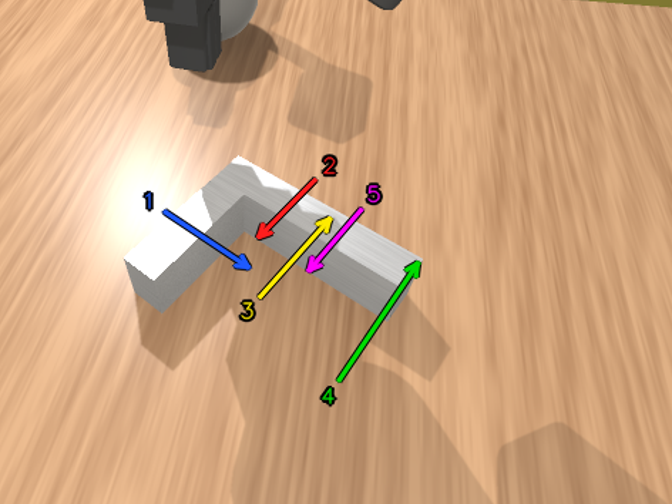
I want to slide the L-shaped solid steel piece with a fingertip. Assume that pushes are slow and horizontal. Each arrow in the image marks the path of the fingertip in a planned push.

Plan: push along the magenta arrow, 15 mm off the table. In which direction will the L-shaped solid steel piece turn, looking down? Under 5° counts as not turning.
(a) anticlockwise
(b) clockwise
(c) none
b
